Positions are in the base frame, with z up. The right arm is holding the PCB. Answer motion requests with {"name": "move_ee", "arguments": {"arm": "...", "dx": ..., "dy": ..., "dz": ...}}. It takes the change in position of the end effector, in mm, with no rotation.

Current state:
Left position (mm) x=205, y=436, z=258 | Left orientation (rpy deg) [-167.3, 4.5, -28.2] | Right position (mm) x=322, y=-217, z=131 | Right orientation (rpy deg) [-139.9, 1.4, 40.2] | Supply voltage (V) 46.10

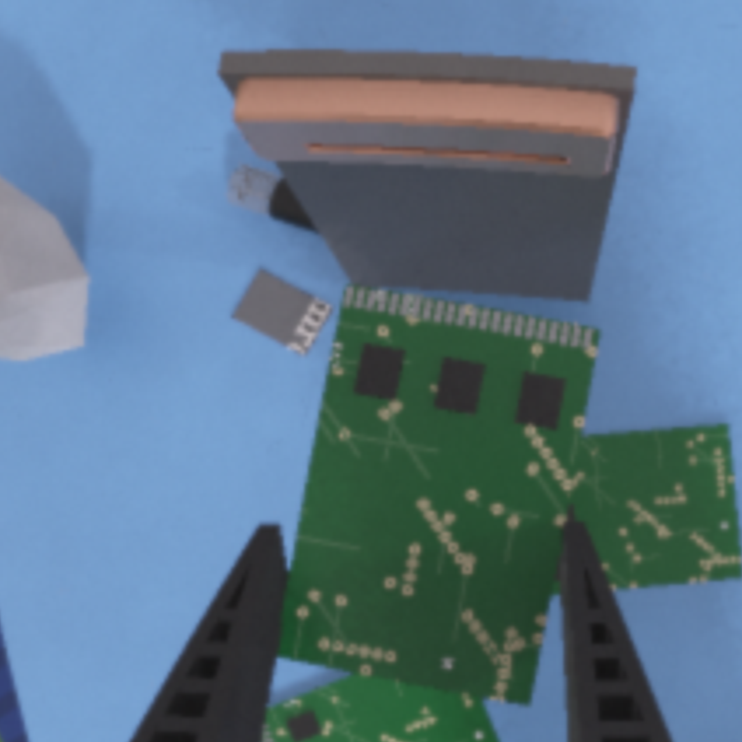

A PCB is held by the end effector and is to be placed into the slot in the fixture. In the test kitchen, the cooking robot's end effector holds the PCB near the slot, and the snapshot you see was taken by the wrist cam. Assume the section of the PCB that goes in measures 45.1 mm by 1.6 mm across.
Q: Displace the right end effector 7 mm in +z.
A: {"name": "move_ee", "arguments": {"arm": "right", "dx": 0, "dy": 0, "dz": 7}}
